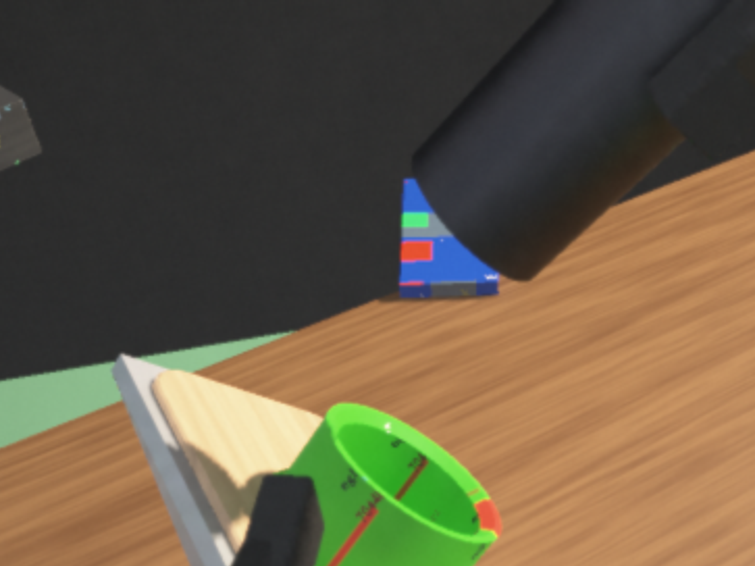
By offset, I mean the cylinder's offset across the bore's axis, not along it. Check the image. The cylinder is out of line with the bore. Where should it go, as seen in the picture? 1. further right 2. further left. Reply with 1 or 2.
1

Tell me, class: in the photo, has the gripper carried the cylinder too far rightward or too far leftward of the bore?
It has carried it too far leftward.

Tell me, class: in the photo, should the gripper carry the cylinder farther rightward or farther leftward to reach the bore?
It should carry it farther rightward.

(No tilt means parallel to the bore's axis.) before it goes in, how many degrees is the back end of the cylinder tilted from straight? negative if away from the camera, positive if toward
+12.7°

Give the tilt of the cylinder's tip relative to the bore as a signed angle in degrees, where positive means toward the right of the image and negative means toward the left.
-9.6°

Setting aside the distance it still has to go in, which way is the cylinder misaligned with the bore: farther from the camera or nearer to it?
Nearer

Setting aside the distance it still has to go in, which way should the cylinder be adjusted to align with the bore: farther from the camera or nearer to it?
Farther

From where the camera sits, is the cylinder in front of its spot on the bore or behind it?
in front
